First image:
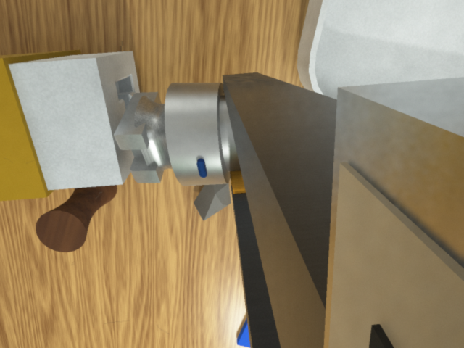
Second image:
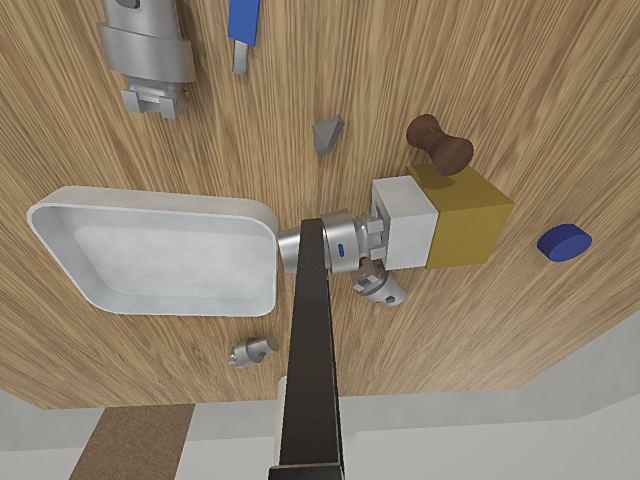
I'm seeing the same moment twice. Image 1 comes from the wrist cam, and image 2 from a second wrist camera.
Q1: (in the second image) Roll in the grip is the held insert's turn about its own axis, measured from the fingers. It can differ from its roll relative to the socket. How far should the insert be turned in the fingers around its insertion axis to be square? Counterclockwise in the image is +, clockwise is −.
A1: -24.1°

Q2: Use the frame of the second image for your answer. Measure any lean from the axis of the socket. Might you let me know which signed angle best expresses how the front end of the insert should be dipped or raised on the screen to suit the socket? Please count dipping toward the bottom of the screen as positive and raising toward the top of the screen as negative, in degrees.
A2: +4.7°

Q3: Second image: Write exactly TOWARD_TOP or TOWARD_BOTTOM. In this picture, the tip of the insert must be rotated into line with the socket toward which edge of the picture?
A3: TOWARD_BOTTOM

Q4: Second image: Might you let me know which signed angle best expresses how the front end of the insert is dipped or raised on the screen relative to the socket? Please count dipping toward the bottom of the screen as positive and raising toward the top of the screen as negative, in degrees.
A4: -4.7°

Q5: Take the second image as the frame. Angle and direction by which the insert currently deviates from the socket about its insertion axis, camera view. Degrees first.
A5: 24.2° counterclockwise

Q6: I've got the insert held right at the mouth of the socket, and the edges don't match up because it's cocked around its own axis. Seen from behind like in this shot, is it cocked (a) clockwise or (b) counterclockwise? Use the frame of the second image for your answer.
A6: b

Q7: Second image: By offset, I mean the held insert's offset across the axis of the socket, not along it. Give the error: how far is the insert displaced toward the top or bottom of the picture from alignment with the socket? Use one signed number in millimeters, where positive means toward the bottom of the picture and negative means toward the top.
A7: +8 mm

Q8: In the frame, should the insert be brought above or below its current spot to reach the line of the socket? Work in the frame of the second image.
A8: Above

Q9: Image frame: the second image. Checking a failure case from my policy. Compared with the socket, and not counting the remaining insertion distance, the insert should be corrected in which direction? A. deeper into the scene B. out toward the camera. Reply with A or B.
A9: A

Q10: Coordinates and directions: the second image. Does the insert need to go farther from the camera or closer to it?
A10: Farther from the camera, by 21 mm.

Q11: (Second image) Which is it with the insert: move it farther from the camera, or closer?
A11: Move it farther from the camera, 21 mm.

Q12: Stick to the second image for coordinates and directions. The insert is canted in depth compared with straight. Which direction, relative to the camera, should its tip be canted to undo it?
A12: Toward the camera
